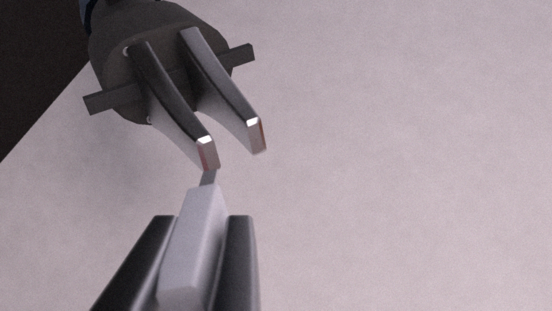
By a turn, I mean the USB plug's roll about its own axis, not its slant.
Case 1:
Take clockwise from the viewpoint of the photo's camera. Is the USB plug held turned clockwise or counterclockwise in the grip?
counterclockwise
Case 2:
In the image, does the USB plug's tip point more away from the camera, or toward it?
away
